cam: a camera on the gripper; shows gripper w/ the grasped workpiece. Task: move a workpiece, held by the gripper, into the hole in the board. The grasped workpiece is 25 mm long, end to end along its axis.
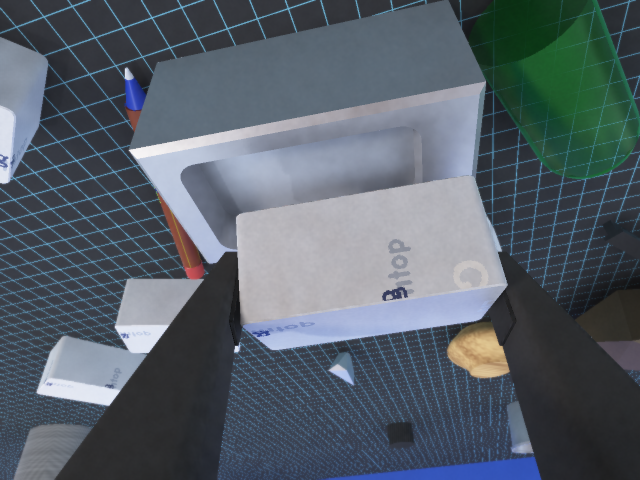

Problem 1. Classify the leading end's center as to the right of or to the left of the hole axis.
Right
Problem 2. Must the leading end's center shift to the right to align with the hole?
No
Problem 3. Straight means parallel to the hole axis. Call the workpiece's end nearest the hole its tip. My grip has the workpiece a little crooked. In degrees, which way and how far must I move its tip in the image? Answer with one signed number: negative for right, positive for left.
-3°
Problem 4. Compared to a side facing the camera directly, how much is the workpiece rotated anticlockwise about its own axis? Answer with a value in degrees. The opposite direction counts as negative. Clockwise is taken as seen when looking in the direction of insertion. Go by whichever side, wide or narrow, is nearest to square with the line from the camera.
-1
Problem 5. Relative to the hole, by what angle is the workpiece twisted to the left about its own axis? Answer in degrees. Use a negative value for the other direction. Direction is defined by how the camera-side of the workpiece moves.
-3
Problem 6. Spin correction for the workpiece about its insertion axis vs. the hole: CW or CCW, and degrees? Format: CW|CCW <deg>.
CCW 3
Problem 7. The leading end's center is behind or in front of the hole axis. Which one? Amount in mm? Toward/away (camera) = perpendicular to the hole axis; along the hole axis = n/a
In front, 1 mm
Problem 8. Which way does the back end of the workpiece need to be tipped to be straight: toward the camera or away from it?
The back end needs to be tipped toward the camera.
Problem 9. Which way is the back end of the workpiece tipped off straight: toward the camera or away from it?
The back end is tipped away from the camera.
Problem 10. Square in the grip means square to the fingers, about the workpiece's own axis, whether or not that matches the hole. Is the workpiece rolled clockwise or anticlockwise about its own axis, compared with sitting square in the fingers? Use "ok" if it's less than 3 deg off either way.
Anticlockwise
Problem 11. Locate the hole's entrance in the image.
(308, 196)
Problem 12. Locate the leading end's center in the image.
(356, 222)
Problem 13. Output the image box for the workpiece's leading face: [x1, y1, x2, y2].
[233, 172, 476, 261]
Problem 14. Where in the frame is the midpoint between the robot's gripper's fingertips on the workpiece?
(364, 262)
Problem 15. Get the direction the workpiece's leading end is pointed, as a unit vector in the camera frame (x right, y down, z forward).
[-0.12, -0.90, 0.42]
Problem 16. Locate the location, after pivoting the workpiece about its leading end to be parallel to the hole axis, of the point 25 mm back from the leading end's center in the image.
(366, 312)
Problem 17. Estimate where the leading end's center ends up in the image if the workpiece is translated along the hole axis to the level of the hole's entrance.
(352, 191)
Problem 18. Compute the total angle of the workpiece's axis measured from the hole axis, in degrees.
14 deg
